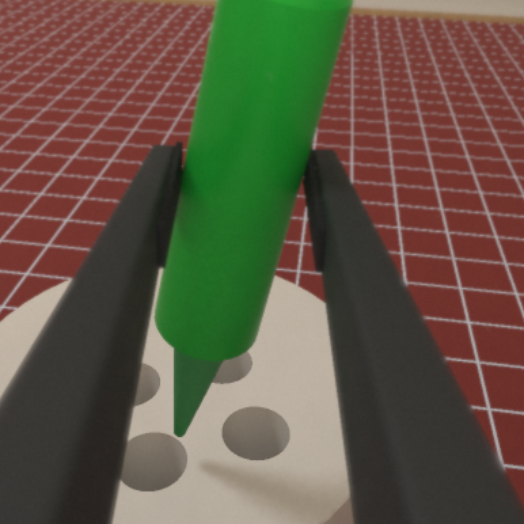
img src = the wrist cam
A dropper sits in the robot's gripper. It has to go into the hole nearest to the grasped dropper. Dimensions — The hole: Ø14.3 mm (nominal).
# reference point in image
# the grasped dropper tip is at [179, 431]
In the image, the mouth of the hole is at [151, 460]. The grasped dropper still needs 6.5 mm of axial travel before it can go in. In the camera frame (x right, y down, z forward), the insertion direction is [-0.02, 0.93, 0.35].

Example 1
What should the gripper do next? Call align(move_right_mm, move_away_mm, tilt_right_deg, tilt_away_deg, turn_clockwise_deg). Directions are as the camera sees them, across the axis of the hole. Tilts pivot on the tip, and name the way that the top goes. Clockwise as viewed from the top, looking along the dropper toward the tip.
align(-5.6, -0.4, -10, 6, 0)
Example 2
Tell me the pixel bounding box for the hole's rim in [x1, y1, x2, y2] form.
[115, 432, 187, 491]
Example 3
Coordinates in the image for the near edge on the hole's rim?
[151, 491]
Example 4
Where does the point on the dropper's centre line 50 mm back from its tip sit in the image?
[229, 227]
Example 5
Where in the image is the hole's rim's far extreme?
[151, 432]
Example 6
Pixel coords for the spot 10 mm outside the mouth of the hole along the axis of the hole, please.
[150, 421]
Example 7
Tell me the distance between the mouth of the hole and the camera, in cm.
15.9 cm
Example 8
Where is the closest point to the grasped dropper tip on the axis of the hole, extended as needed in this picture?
[150, 435]
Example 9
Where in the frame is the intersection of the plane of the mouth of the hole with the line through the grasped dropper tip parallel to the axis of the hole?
[179, 456]
